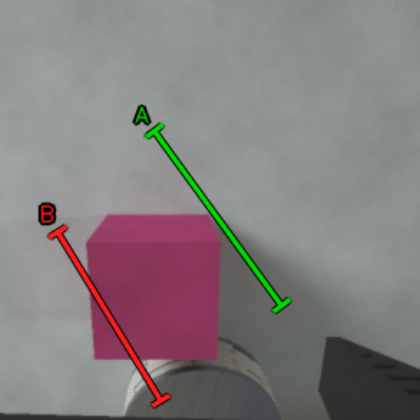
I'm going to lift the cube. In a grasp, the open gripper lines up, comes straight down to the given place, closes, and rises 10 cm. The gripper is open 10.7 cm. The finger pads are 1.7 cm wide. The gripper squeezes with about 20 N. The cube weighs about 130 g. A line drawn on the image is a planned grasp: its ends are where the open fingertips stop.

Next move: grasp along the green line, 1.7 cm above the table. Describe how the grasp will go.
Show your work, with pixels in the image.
Open fingertips: [154, 131] and [281, 305]
Way in: clear.
The fingers overlap it by 3.6 cm from their tips.
They meet a corner or a slope.
That's too steep for friction to hold.
Answer: It slips out as the fingers close.
